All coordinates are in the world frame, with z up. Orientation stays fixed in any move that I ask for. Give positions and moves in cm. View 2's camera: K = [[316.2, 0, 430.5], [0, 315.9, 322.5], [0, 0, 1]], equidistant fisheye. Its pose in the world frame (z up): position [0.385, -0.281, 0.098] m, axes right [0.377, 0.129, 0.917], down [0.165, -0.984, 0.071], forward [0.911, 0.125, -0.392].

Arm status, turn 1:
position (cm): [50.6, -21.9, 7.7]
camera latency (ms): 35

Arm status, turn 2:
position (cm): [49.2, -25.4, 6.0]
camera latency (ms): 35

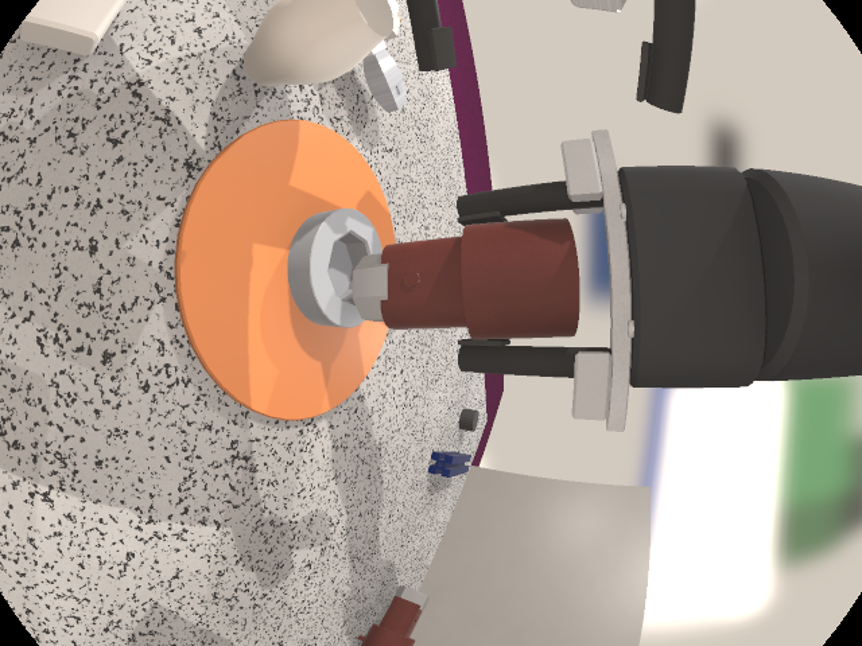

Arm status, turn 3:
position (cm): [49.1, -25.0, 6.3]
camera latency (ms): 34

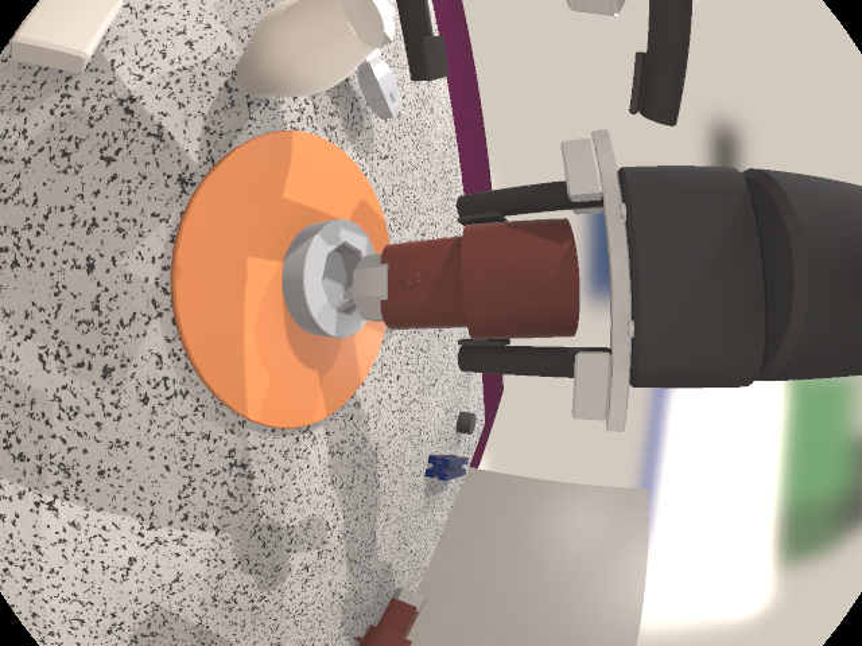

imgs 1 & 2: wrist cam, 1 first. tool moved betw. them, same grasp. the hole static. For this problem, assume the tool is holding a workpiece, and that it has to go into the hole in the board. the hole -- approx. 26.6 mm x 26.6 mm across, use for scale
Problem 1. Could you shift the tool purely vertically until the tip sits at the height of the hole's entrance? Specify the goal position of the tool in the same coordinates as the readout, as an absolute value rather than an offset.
[49.1, -25.0, 5.6]
